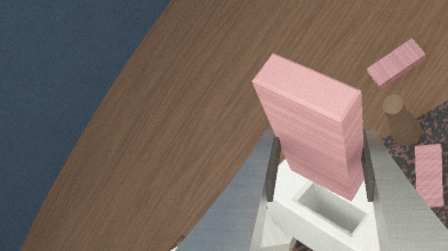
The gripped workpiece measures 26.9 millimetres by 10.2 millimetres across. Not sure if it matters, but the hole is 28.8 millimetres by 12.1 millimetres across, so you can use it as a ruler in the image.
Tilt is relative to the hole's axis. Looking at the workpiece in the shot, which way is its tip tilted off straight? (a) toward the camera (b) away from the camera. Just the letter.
b

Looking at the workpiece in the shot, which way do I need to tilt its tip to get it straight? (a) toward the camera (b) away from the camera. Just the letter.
a

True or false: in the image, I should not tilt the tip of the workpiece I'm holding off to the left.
False

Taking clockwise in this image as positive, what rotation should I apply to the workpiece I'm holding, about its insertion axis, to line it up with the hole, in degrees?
+5°

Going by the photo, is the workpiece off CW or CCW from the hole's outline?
It's off 5° CCW.

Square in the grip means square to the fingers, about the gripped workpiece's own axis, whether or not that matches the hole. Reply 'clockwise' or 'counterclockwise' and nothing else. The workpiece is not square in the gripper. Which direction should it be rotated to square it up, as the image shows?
counterclockwise

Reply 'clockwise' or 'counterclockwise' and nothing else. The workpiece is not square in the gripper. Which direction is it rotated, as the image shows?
clockwise

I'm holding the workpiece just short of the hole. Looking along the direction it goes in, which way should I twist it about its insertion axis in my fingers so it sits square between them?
Counterclockwise
